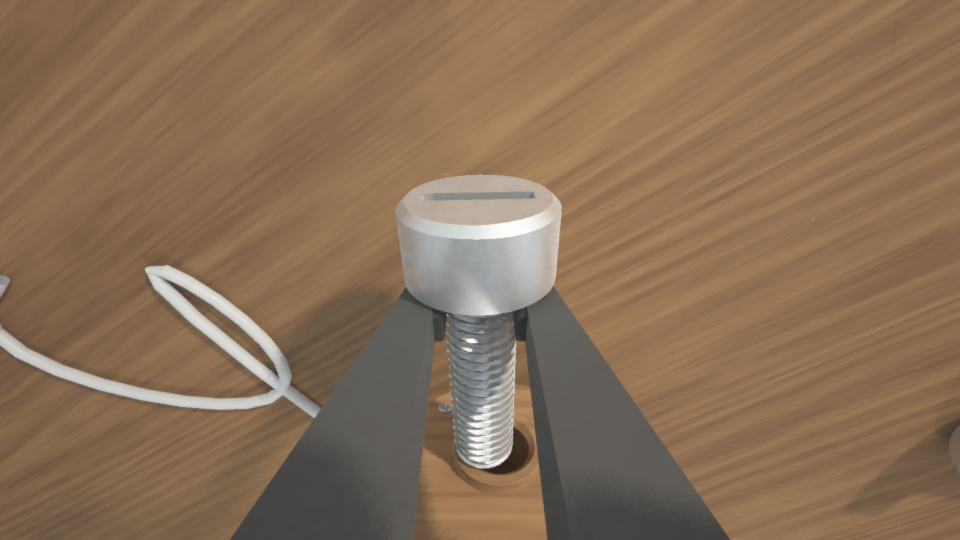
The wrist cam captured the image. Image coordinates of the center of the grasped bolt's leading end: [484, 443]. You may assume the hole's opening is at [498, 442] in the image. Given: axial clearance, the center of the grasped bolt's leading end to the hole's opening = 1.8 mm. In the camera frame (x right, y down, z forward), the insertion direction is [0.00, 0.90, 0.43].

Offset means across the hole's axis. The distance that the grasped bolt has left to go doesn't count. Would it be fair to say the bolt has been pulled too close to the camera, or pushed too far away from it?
pulled
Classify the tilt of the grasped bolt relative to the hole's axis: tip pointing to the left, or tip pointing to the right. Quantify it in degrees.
Right, 1°
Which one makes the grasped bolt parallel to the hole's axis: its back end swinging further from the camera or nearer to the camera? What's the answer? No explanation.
Further
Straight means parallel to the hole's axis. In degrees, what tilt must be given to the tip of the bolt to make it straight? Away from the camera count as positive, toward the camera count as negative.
-5°
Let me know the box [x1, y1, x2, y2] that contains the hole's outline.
[467, 419, 529, 469]
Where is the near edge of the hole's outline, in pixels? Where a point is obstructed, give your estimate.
[498, 470]
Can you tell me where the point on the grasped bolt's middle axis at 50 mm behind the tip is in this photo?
[481, 326]
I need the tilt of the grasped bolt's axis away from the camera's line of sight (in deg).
36°
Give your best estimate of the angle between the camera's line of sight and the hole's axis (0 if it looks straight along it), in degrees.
41°
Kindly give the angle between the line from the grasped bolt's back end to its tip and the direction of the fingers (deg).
94°
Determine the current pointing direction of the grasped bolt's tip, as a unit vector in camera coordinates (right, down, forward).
[0.02, 0.87, 0.50]
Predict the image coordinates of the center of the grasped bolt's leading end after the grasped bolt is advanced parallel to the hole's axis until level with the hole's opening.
[483, 447]
